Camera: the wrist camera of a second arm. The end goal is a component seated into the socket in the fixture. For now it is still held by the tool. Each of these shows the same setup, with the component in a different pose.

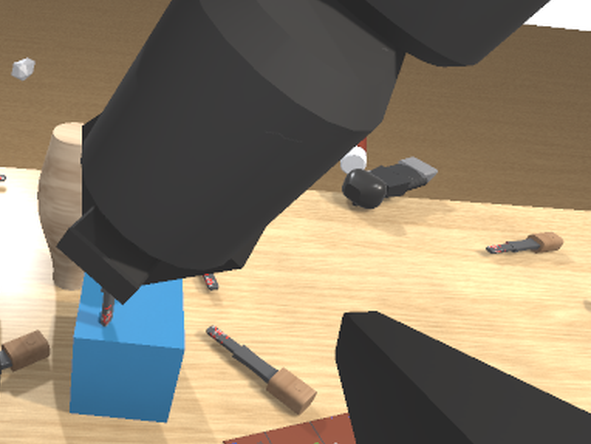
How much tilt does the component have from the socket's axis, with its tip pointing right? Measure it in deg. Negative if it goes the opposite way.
0
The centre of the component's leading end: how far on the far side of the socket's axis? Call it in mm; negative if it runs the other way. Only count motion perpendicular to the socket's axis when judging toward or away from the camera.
-3
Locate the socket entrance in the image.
[103, 317]
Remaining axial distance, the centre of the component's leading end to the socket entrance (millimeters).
0 mm

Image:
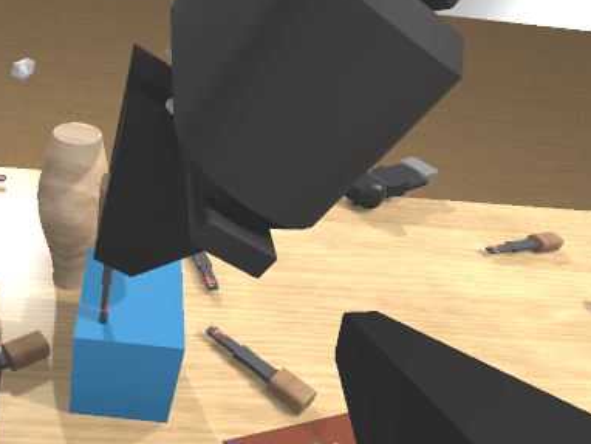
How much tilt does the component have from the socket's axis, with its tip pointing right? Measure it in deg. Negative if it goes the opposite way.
0
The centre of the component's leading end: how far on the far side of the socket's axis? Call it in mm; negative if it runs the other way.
0
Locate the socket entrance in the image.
[103, 317]
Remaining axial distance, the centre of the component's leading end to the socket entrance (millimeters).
2 mm

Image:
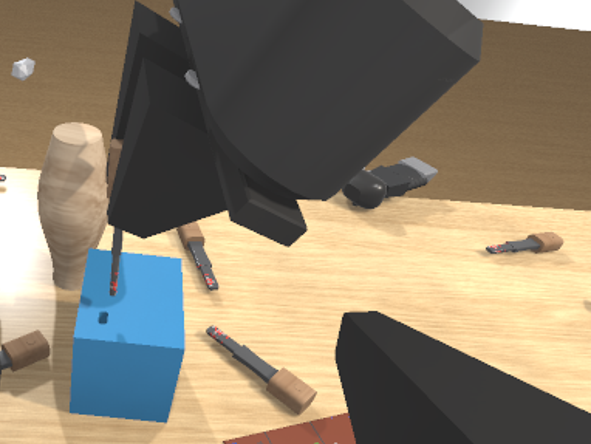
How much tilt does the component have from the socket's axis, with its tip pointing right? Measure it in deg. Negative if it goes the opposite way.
1
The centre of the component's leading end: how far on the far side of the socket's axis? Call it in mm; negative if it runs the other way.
3
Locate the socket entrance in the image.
[103, 317]
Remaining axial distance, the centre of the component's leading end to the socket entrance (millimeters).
8 mm

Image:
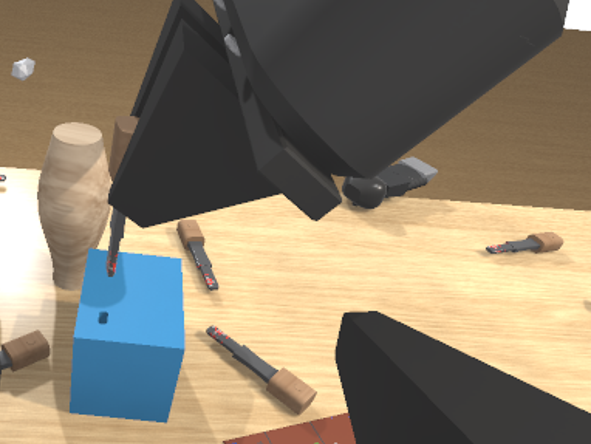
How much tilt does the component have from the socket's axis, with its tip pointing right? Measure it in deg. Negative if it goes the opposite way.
-3
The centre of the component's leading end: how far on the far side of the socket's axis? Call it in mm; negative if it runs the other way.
2
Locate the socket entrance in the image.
[103, 317]
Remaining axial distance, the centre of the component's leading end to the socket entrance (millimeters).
18 mm

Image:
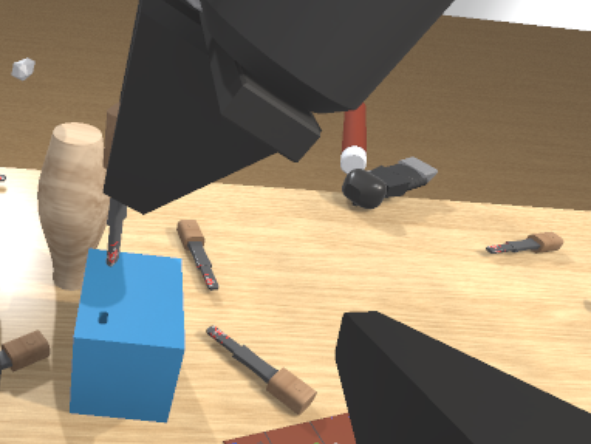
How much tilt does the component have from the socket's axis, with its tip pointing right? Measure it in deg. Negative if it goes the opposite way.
0
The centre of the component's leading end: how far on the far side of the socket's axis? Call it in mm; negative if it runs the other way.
2
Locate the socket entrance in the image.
[103, 317]
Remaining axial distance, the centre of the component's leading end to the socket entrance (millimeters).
22 mm

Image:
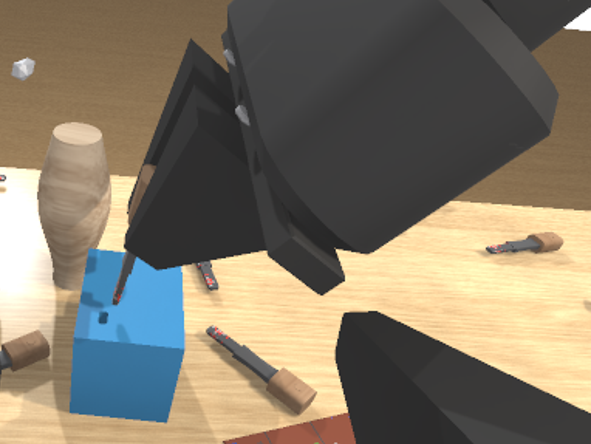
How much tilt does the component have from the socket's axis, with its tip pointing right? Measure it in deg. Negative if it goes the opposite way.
-9
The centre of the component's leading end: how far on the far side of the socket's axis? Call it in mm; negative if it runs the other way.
3
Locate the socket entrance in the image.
[103, 317]
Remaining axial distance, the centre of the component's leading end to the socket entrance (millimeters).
5 mm

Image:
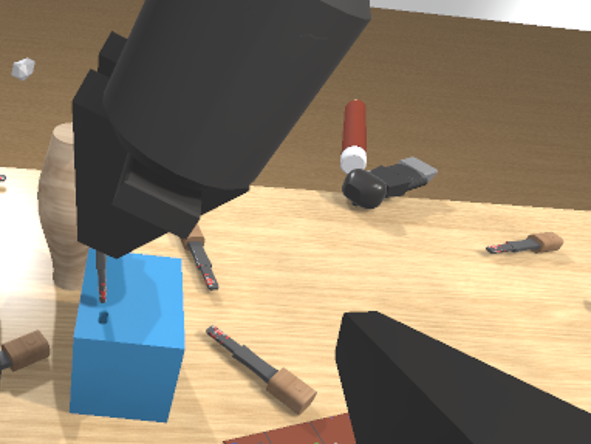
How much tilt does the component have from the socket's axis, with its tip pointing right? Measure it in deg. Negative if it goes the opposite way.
6
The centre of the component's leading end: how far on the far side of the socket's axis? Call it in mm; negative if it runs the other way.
6
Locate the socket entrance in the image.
[103, 317]
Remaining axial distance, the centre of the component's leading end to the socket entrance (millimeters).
3 mm

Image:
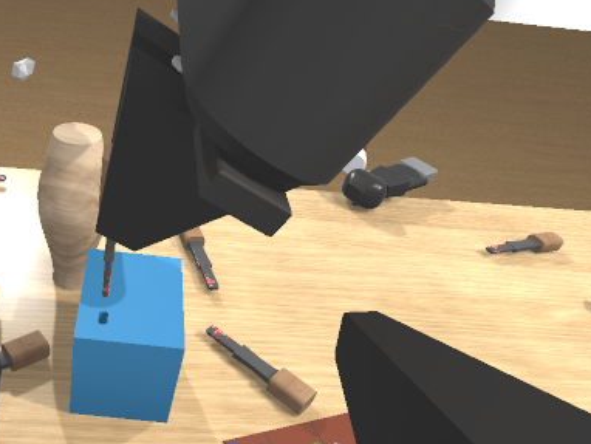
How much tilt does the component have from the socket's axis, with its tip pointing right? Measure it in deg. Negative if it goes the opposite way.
0
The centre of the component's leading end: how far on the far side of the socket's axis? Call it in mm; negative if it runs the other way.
0
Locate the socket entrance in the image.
[103, 317]
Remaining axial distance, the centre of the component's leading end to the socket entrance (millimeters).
11 mm
